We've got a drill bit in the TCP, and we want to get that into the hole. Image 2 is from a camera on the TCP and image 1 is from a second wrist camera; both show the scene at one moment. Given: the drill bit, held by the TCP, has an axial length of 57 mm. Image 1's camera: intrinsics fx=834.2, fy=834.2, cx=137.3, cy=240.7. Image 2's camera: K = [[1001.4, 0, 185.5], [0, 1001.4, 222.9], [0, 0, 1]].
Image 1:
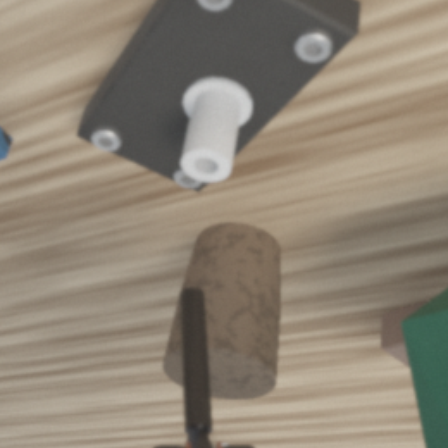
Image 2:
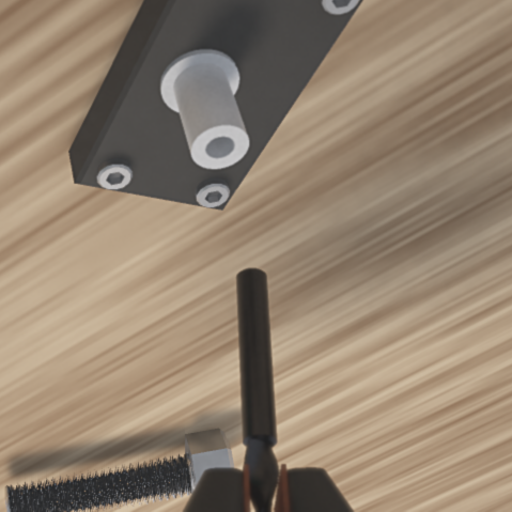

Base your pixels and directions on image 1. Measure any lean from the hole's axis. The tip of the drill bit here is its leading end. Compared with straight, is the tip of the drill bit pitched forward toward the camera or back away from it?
The tip is pitched back away from the camera.
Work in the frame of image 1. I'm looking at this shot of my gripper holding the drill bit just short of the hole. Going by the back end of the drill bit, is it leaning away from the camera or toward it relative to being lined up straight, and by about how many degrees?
Toward the camera, 4°
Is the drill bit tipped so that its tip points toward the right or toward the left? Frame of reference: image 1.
Its tip points toward the left.
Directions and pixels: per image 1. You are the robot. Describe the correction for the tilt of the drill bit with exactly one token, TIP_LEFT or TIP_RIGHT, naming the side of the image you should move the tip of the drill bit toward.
TIP_RIGHT
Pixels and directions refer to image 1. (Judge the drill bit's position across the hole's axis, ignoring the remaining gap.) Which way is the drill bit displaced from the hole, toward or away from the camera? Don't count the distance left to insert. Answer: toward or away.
away
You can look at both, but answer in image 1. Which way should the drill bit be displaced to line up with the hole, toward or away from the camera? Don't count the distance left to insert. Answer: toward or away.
toward
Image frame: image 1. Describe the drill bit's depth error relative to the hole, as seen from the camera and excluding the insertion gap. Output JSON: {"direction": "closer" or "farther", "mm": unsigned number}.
{"direction": "farther", "mm": 1}
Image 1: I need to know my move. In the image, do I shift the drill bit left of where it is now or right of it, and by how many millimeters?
Left of it, 2 mm
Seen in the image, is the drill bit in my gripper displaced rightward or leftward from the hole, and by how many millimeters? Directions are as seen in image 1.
Rightward, 2 mm
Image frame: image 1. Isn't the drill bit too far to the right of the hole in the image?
Yes
